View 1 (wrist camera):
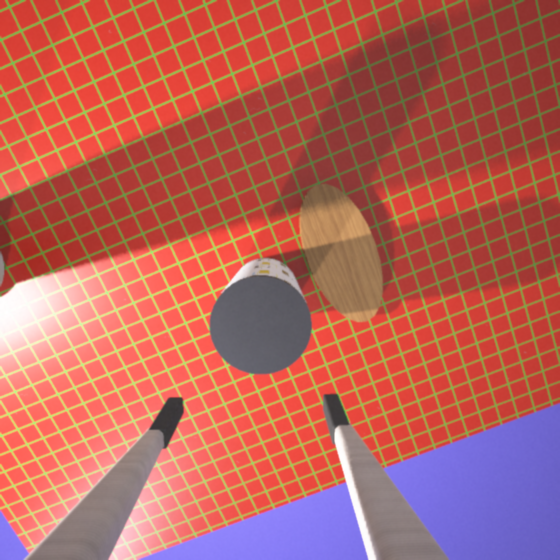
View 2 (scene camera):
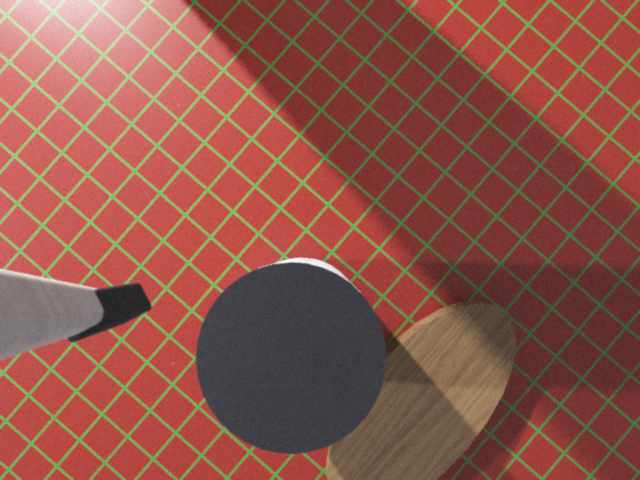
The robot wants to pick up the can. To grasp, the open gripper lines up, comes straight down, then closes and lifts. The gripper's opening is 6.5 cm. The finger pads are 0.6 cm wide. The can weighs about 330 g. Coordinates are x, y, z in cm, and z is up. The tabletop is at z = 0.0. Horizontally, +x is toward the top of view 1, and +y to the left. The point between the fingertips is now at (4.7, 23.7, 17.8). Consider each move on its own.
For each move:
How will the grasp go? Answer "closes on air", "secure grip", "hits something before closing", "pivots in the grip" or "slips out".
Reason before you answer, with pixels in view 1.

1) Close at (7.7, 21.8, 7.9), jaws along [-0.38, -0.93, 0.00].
Open fingertips: (245, 279) and (322, 310)
Their height above the table: 7.9 cm
Way in: a finger hits the can at (240, 284).
Answer: hits something before closing

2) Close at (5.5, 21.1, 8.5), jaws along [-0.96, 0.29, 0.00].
Open fingertips: (282, 362) and (307, 284)
Their height above the table: 8.5 cm
Way in: clear.
The fingers overlap it by 3.7 cm from their tips.
They meet a corner or a slope.
That's too steep for friction to hold.
Answer: slips out
